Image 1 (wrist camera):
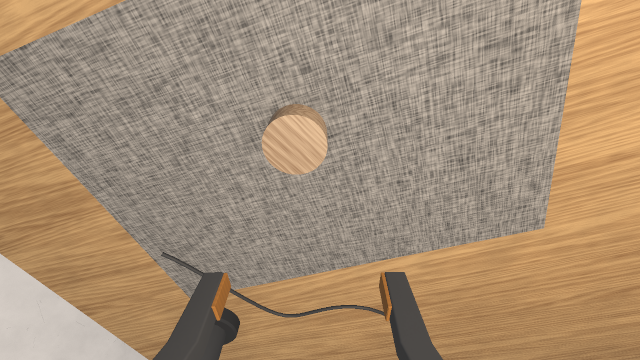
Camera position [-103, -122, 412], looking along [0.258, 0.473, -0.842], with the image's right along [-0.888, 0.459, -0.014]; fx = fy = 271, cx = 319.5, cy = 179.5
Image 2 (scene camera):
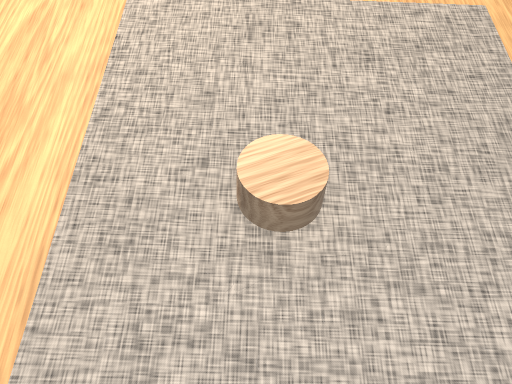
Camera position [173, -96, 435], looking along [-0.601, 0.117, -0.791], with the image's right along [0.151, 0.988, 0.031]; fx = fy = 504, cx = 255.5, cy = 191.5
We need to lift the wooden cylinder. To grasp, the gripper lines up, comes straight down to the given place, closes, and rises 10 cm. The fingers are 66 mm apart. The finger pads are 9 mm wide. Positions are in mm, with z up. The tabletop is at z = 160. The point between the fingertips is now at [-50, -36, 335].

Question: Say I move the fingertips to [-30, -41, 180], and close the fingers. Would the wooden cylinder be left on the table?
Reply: No.
